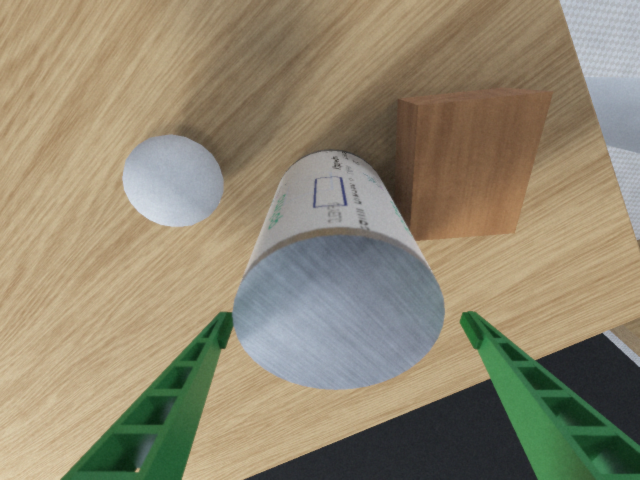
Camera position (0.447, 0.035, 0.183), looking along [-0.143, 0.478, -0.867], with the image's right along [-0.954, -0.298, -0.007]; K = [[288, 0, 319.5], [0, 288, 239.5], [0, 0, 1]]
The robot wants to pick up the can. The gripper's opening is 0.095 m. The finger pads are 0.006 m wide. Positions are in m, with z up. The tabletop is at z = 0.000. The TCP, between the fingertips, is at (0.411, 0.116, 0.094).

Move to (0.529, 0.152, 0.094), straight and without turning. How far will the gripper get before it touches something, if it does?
About 0.016 m

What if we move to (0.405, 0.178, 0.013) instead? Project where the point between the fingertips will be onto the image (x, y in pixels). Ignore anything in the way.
(317, 297)

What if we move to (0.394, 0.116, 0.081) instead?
(377, 304)

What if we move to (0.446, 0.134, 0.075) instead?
(263, 299)

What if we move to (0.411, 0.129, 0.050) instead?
(333, 276)
